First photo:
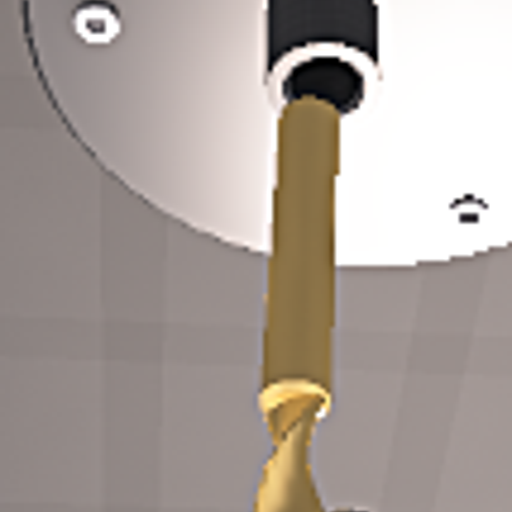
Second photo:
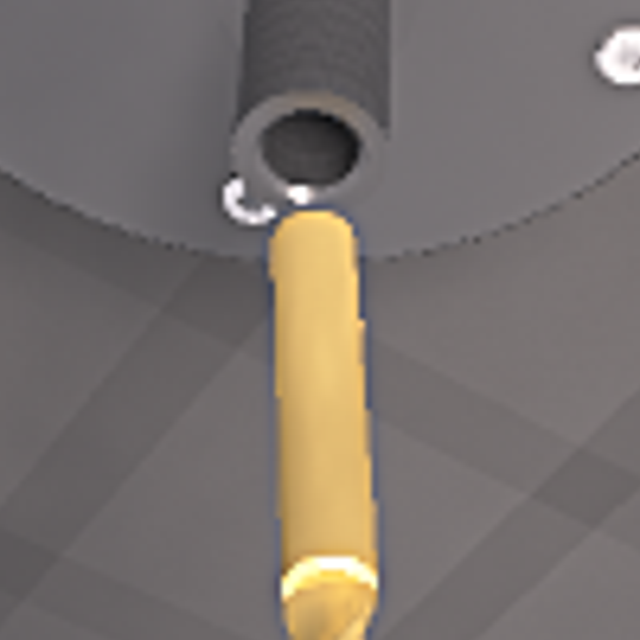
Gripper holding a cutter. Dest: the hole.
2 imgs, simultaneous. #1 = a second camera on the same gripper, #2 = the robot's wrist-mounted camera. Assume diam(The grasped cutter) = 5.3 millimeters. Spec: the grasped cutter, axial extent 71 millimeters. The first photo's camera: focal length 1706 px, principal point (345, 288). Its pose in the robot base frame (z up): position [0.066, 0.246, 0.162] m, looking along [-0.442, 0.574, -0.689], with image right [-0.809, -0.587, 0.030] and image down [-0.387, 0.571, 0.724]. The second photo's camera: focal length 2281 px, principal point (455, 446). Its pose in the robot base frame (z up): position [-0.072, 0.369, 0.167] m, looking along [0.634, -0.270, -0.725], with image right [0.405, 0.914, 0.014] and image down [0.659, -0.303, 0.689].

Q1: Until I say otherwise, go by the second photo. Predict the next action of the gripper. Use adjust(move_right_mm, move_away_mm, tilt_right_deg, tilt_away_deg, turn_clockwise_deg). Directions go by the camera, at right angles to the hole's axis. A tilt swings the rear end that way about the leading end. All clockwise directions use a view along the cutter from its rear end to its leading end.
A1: adjust(-0.5, -2.2, -3, 1, 0)
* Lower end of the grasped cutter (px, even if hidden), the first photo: (309, 116)
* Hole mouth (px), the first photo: (324, 88)
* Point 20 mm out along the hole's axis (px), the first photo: (329, 245)
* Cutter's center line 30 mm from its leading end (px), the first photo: (296, 387)
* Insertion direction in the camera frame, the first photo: [-0.03, -0.72, 0.69]
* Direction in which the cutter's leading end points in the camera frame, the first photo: [0.02, -0.75, 0.66]
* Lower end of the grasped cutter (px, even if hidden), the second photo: (313, 238)
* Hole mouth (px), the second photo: (310, 156)
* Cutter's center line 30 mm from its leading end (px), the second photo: (329, 570)
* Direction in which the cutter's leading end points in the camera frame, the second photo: [-0.07, -0.68, 0.73]
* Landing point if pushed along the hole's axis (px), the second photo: (316, 183)
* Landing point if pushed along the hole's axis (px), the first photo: (308, 73)
